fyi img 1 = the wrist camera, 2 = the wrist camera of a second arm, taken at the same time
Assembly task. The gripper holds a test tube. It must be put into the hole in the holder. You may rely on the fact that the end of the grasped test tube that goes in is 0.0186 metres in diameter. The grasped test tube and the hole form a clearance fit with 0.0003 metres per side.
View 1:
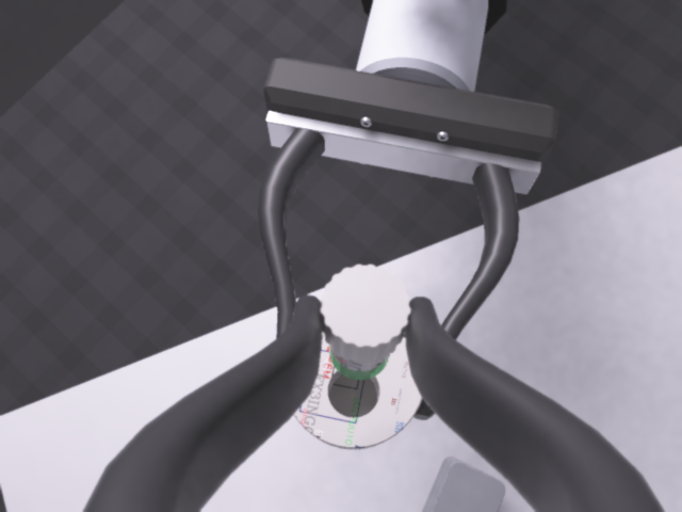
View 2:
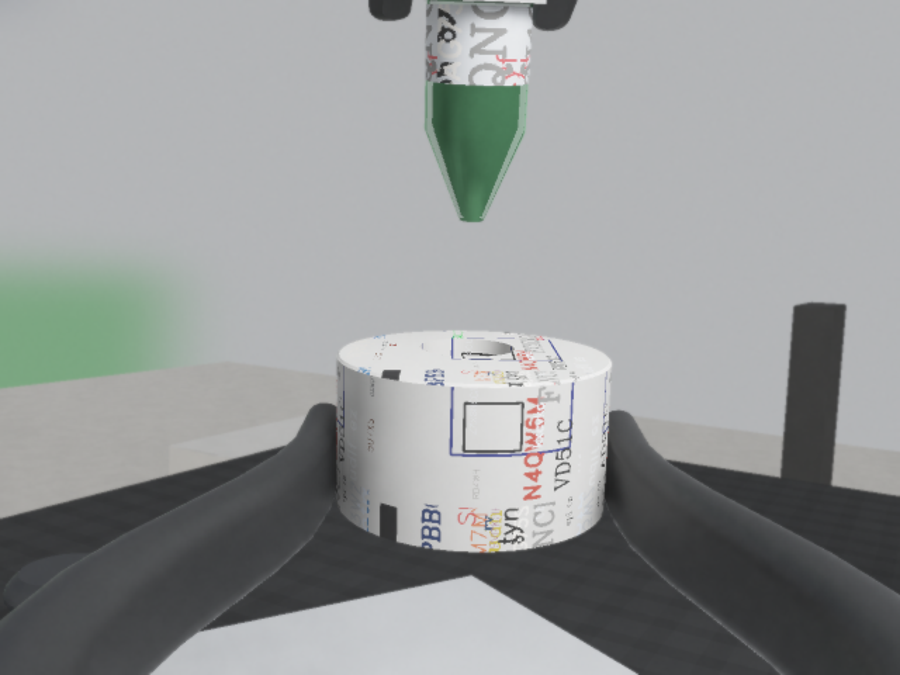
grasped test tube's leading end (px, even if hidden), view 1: (357, 367)
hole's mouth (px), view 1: (353, 390)
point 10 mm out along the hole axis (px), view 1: (353, 387)
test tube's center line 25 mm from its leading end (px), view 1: (360, 340)
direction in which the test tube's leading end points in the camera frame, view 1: [-0.03, 0.48, 0.88]
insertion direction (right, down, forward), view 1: [0.00, 0.31, 0.95]
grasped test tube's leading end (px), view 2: (471, 219)
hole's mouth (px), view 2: (467, 347)
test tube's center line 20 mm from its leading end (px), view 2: (475, 111)
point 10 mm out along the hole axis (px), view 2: (468, 297)
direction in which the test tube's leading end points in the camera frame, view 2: [-0.03, 0.94, 0.35]
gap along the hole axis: 25.7 mm
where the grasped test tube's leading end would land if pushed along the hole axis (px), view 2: (467, 352)
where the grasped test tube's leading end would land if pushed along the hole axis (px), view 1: (356, 377)
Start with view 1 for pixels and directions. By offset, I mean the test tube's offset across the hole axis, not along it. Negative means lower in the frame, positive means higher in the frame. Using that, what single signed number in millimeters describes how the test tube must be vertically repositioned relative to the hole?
-4.9 mm
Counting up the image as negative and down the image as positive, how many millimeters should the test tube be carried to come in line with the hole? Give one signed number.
+4.9 mm
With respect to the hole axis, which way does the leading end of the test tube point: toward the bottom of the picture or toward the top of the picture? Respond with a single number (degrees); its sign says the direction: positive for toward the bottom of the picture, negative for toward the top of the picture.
+11
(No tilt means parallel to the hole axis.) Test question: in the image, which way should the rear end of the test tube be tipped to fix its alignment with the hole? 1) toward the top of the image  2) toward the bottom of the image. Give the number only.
2
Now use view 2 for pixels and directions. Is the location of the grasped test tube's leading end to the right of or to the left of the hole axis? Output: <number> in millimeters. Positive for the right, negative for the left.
+0.1
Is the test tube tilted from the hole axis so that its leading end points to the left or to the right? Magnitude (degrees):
1 degree left
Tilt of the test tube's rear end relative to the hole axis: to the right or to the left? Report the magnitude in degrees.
1 degree right
